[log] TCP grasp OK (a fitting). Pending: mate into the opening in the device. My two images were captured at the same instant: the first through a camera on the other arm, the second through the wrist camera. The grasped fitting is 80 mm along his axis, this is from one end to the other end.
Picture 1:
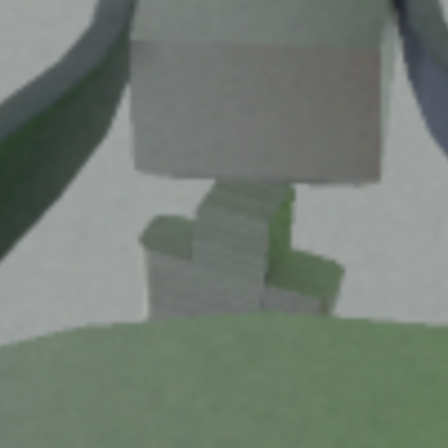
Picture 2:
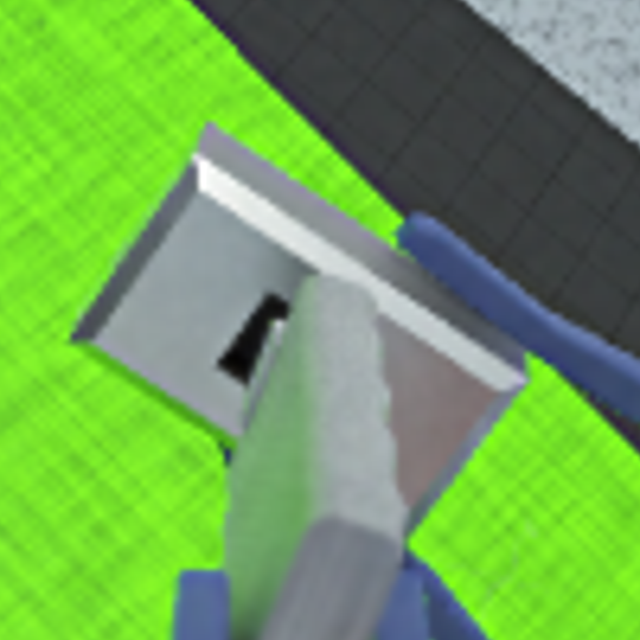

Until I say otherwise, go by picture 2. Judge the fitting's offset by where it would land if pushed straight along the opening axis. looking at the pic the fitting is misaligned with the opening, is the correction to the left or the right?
to the left
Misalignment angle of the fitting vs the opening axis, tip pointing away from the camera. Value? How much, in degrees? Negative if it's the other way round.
5
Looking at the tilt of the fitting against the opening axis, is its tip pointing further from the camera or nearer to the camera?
Further
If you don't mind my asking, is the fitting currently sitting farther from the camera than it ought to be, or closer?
closer
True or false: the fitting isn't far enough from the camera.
True
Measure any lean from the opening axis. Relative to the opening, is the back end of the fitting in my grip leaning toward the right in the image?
Yes
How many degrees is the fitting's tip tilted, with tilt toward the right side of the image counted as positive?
-2°
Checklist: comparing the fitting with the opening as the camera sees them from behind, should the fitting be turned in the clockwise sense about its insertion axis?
Yes
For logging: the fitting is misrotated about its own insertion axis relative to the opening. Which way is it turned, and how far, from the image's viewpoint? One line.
counterclockwise 13 degrees
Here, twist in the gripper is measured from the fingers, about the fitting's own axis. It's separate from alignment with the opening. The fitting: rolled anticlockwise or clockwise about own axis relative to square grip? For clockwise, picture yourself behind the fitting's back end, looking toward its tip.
Clockwise
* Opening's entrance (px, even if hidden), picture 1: [280, 75]
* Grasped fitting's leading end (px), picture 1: [246, 195]
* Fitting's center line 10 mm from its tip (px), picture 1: [239, 272]
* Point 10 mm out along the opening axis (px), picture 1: [282, 158]
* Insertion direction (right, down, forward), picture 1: [-0.02, -0.91, -0.42]
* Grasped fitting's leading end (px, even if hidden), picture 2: [300, 374]
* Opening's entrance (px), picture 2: [281, 355]
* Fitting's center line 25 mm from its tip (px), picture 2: [301, 444]
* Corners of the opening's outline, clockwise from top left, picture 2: [269, 289], [349, 344], [294, 419], [214, 366]
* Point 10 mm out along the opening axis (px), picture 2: [275, 388]
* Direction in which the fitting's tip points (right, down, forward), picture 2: [-0.03, -0.26, 0.97]
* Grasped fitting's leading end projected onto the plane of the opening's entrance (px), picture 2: [308, 326]
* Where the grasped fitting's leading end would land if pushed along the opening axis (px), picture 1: [242, 76]
